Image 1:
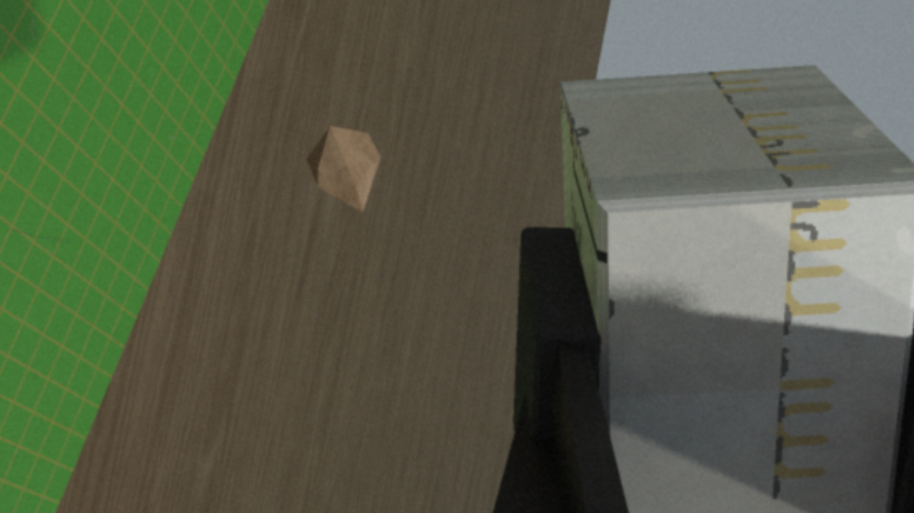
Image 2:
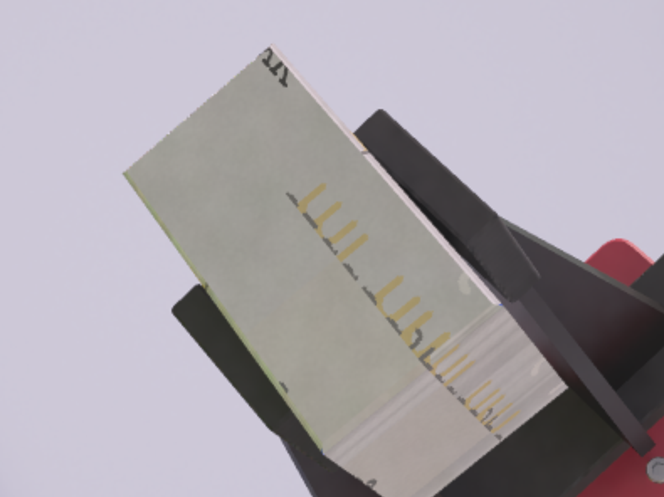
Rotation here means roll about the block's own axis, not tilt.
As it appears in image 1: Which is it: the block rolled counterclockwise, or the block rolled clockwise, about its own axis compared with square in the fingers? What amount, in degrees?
Counterclockwise, 4.4°
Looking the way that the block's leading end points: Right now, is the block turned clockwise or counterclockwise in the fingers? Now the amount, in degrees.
Counterclockwise, 4.4°
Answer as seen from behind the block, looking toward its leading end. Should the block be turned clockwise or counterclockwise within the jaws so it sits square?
Clockwise
